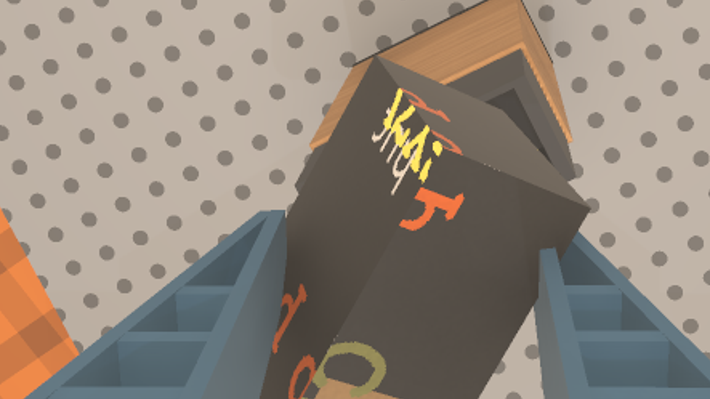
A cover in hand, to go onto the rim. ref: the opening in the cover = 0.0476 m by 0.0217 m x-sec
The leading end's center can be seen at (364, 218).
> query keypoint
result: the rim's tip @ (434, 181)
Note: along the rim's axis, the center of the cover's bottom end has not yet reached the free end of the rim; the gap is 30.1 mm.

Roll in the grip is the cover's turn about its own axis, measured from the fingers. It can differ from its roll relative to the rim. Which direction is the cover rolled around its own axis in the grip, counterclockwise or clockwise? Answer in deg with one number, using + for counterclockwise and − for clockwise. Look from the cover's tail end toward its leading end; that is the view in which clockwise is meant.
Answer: -31
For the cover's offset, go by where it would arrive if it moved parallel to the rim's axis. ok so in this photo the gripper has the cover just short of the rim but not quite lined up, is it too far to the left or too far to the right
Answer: too far to the left
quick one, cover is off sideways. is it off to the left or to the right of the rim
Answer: to the left
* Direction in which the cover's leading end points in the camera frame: [-0.31, -0.32, 0.90]
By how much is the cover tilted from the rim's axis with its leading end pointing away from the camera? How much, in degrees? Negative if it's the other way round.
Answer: -5
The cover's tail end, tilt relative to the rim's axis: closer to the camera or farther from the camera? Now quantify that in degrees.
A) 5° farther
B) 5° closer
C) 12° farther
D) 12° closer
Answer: A
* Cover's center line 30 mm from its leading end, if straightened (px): (339, 296)
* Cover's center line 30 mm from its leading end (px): (420, 327)
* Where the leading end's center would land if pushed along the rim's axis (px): (381, 162)
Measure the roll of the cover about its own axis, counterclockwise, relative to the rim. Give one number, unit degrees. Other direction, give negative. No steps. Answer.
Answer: 34
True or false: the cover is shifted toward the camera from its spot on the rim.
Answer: True
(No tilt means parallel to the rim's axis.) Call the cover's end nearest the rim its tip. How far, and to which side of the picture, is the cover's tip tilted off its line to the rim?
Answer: 22° to the left
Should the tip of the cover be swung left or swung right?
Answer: It should be swung right.
